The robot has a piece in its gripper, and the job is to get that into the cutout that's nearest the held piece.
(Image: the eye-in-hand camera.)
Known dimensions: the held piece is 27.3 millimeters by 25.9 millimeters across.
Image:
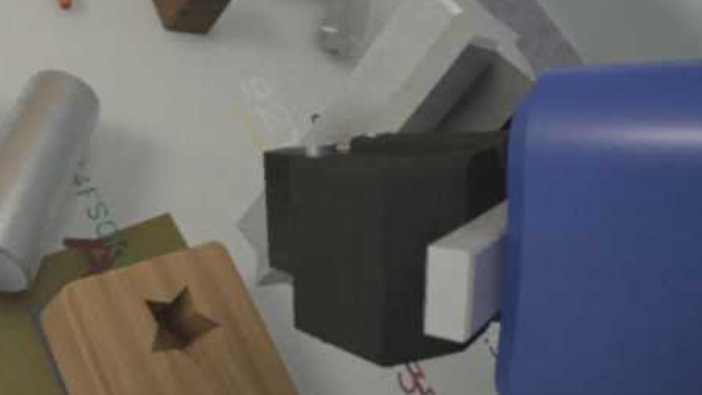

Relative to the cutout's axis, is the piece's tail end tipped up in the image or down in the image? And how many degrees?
8.3 deg up
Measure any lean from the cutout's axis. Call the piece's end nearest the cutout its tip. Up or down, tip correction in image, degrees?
Up 8.3°
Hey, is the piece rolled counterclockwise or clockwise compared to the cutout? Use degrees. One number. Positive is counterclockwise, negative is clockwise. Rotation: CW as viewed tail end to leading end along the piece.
-1.0
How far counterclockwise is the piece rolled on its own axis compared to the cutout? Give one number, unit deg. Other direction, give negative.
-1.0
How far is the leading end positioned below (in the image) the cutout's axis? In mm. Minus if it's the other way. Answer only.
0
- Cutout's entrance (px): (181, 325)
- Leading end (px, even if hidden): (282, 258)
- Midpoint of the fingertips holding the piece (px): (337, 189)
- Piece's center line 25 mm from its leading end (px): (340, 196)
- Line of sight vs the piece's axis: 46.5 deg
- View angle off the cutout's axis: 33.4 deg
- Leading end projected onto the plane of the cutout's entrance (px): (181, 325)
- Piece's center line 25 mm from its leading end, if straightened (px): (350, 210)
